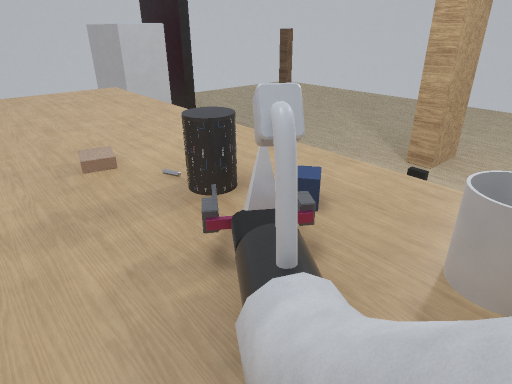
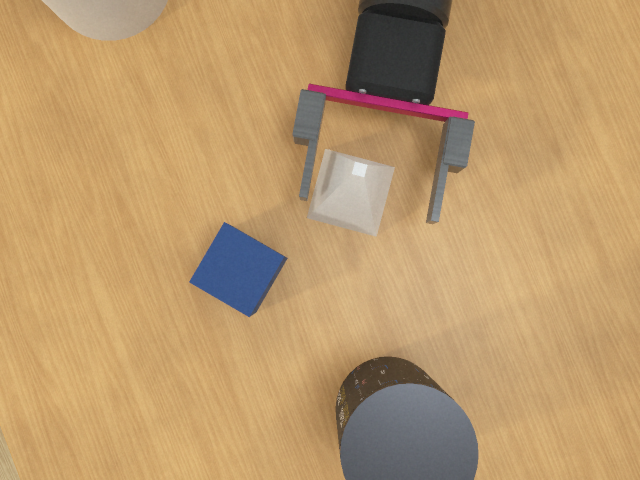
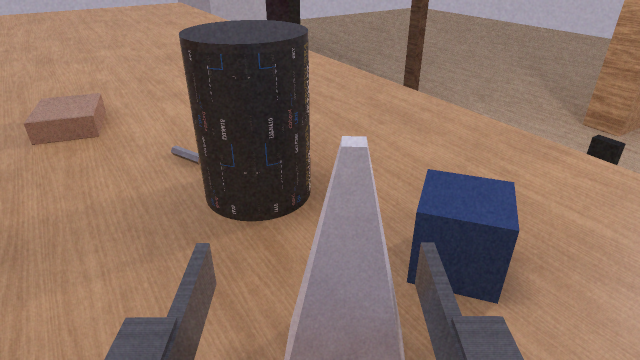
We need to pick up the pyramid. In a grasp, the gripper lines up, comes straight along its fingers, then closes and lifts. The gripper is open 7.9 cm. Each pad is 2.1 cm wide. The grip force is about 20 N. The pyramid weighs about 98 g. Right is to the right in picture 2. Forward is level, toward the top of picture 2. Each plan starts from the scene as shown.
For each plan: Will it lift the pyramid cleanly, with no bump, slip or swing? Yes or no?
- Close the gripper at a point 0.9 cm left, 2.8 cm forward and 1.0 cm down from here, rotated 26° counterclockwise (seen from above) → No
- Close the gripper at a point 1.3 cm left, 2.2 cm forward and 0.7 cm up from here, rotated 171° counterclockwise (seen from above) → No
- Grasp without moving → Yes
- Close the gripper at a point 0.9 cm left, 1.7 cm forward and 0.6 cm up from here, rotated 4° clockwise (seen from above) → Yes
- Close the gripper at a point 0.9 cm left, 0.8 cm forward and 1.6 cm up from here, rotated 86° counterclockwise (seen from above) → Yes
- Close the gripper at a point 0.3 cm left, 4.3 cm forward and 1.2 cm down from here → No
